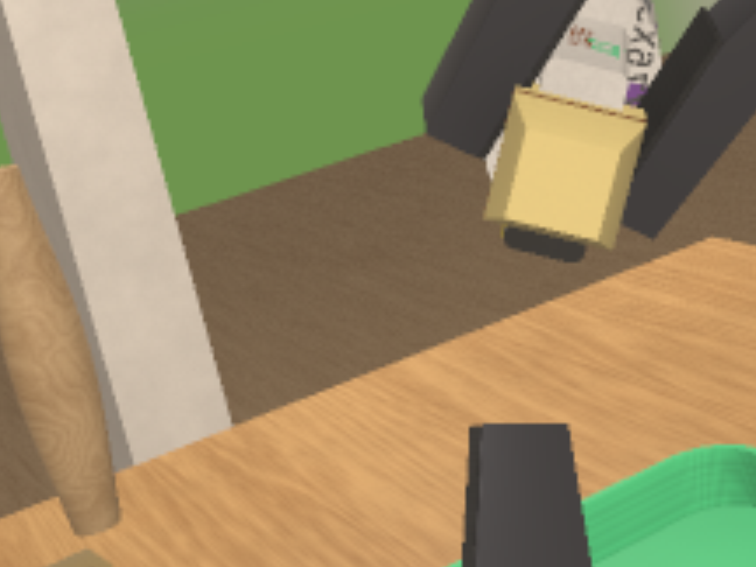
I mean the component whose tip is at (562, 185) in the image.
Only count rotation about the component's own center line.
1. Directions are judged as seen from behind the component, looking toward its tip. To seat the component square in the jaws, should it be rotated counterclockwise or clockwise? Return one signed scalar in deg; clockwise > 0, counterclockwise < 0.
-16
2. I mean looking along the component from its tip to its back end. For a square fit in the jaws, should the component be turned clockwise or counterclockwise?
Clockwise
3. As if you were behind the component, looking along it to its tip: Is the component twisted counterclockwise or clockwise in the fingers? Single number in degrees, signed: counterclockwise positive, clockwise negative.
-16
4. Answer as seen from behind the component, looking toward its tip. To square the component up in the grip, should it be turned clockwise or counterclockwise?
Counterclockwise
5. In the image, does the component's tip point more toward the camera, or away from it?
Toward
